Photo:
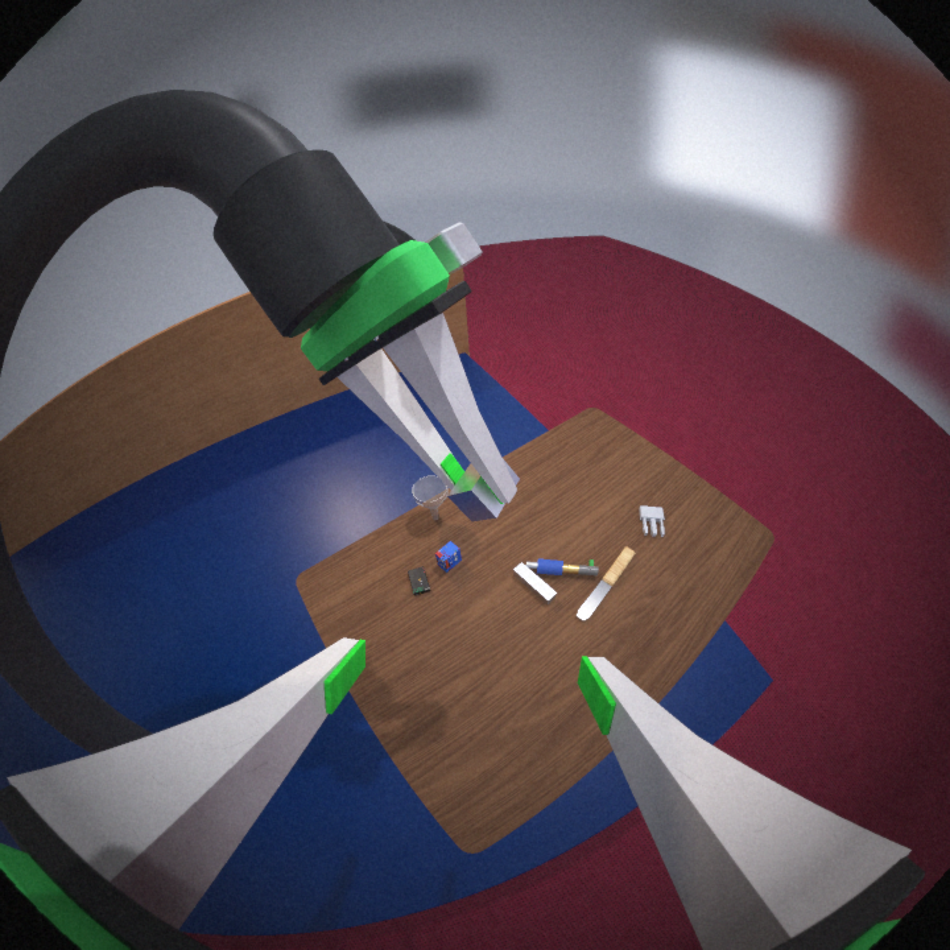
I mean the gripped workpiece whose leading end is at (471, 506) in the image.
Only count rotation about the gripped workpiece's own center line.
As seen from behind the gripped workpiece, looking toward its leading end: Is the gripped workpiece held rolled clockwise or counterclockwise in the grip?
clockwise
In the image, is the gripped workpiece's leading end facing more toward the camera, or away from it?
toward
